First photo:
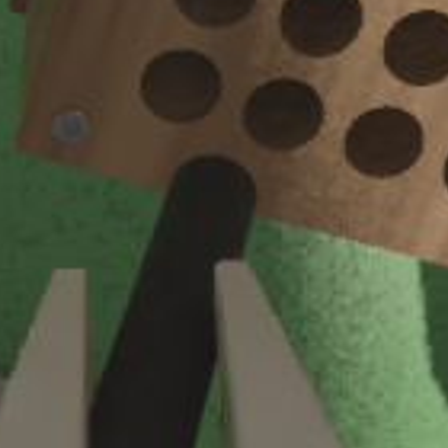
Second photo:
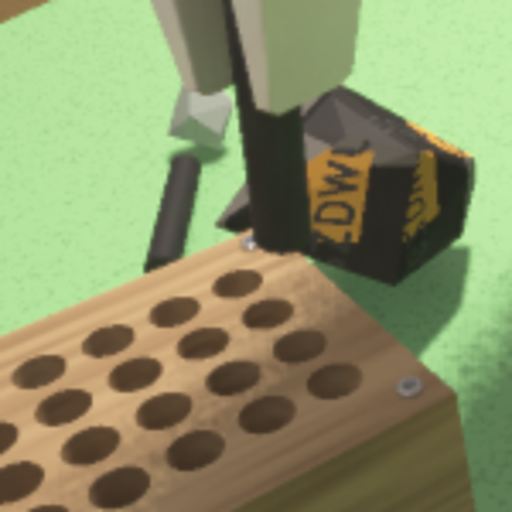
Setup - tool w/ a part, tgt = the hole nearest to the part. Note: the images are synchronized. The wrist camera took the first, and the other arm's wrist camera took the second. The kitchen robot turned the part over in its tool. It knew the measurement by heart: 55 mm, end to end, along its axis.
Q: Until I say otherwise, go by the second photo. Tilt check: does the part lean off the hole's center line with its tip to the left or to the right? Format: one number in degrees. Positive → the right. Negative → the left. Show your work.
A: Tip at (284, 239)
20 mm back along its center line: (272, 136)
If it were straight, that would be at (257, 126)
The difference has a component of 12.8 px to the right
At about 6.92 px/mm, that's 12.8 / 6.92 = 1.8 mm
Its back end leans asin(1.8 / 20) = 5° that way, so its tip points to the left
Final answer: -5
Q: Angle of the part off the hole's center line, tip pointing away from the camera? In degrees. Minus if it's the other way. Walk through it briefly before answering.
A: If it were straight, the part would be seen about 59° from end-on
It's seen about 49° from end-on
Its back end leans 59 - 49 = 10° nearer to the camera, so its tip points further from the camera
Final answer: 10
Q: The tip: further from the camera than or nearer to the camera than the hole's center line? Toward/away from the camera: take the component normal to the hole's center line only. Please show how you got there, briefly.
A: The second photo: tip at (284, 239), hole at (334, 380)
The first photo: tip at (214, 191), hole at (180, 86)
Let g be the gap along the axis, d the offset away from the second photo's camera, and s the offset to the right in the second photo
s ≈ -2.7 mm
In the second photo it looks 23.4 mm out along the axis: 0.79 g + 0.61 d = 23.4
In the first photo it looks 2.4 mm across the axis (right is positive): 0.73 d - 0.68 s = 2.4
Solving: g = 29.0 mm, d = 0.8 mm
Final answer: Further
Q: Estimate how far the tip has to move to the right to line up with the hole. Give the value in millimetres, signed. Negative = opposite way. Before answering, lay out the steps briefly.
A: Tip at (284, 239), hole at (334, 380)
Gap along the axis ≈ 29.0 mm
Pushed straight in, it lands at (318, 381)
Its miss has a component of 16.3 px to the left
Scale that way ≈ 6.02 px/mm
Offset = 16.3 / 6.02 = 2.7 mm
Final answer: 2.7
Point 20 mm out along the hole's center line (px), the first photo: (188, 165)
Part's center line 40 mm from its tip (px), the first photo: (149, 403)
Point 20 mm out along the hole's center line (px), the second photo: (312, 284)
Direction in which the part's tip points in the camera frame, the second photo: [-0.05, 0.73, 0.68]
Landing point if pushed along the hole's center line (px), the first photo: (200, 73)
